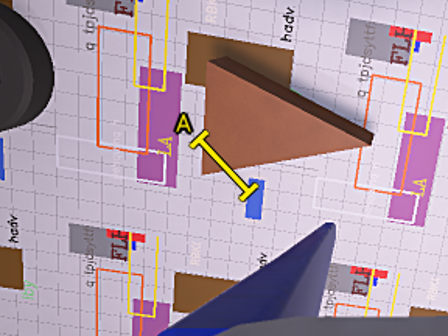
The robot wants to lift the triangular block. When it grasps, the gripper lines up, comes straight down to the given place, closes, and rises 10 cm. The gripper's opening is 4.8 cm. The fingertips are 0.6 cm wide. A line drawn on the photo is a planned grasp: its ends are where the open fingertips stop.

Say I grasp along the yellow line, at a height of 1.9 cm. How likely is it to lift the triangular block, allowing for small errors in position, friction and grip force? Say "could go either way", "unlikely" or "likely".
unlikely
